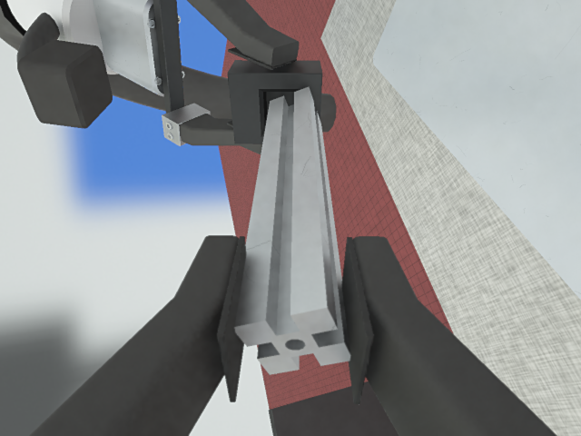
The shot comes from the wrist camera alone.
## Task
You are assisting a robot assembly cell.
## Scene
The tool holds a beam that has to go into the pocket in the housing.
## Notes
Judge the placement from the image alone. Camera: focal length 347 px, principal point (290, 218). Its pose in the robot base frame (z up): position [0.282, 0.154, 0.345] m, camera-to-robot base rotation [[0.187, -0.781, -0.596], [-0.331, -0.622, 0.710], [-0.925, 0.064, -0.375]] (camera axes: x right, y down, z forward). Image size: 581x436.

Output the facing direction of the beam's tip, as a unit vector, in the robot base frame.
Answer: [0.02, 0.94, -0.35]
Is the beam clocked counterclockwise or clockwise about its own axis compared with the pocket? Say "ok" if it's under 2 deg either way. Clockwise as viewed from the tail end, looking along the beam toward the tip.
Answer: Counterclockwise
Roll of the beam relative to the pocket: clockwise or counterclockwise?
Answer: Counterclockwise
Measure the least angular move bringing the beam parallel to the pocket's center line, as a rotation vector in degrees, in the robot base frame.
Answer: [0, 0, 1]
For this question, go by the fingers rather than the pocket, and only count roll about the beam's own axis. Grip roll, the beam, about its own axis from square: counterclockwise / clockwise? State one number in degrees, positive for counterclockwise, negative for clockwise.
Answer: 20
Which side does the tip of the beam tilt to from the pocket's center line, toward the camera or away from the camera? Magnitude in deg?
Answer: Toward, 1 deg
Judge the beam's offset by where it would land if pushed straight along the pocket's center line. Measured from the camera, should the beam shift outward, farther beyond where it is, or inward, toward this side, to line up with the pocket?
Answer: Outward
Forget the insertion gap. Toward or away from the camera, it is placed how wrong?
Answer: Too much toward the camera
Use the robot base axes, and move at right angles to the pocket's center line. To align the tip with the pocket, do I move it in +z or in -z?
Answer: +z
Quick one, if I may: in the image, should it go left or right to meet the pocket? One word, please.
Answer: left
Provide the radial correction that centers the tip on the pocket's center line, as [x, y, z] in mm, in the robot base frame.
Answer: [-2.5, 2.0, 5.2]
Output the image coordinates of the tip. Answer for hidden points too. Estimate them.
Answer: (296, 112)
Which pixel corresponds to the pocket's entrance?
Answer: (284, 114)
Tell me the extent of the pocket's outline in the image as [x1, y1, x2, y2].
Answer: [262, 93, 305, 133]
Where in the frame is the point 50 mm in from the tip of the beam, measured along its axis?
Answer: (295, 163)
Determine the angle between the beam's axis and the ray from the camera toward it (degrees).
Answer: 22 deg
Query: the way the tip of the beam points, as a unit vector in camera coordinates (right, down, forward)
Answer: [0.01, -0.62, 0.78]
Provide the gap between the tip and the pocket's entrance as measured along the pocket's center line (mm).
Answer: 2.2 mm
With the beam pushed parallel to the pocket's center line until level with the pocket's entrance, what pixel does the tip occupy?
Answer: (296, 111)
